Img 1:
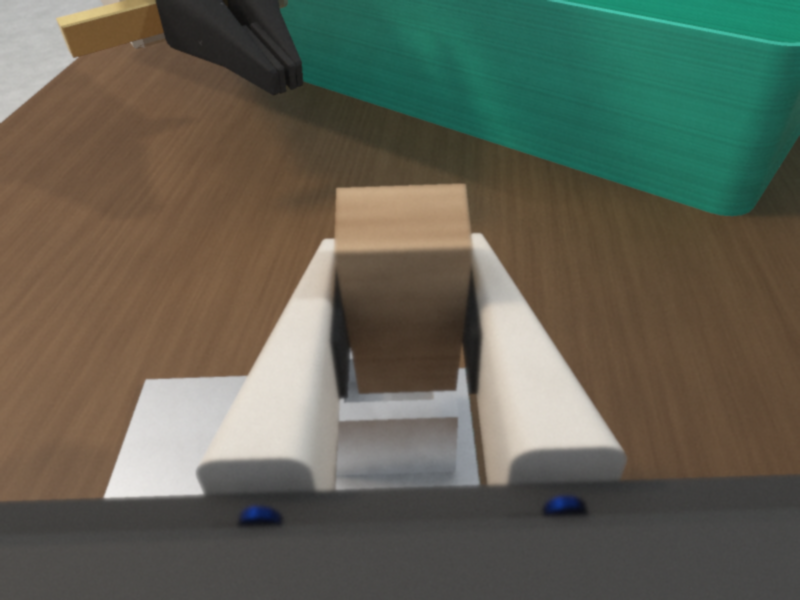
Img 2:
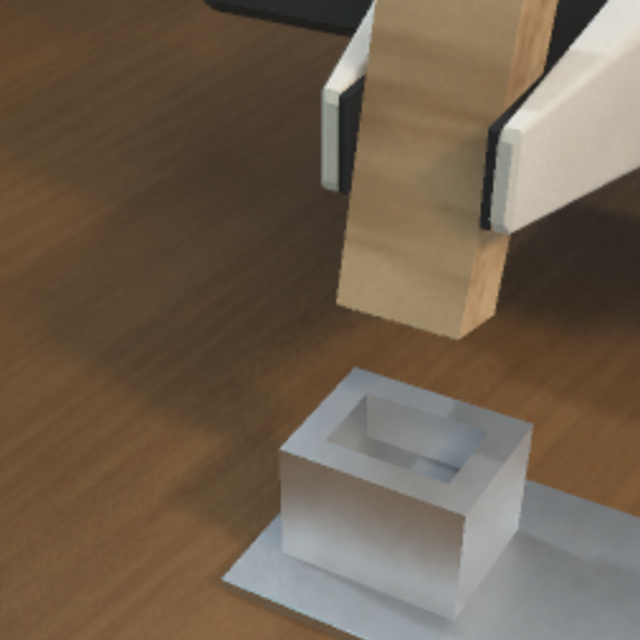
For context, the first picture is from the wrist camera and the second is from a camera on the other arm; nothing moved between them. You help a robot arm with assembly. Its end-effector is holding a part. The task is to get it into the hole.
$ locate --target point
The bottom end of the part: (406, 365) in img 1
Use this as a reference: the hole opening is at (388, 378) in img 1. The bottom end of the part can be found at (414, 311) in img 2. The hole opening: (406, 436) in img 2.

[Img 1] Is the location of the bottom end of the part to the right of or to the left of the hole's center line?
right

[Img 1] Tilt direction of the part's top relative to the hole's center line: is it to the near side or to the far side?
near side

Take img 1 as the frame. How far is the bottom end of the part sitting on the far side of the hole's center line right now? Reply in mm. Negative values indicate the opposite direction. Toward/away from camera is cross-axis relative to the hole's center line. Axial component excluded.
-10

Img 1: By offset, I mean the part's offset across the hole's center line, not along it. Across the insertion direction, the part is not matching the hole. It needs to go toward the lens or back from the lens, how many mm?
Back from the lens, 10 mm.
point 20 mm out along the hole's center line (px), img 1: (384, 317)
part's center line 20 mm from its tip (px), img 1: (405, 314)
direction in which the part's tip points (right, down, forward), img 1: [0.02, 0.55, 0.83]
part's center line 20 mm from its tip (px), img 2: (437, 174)
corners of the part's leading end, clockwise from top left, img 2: (336, 305), (375, 283), (493, 316), (458, 341)
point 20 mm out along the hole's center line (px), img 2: (413, 324)
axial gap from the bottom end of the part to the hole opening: 15 mm
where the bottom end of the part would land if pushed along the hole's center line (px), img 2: (409, 394)
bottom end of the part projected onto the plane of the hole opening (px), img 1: (408, 410)
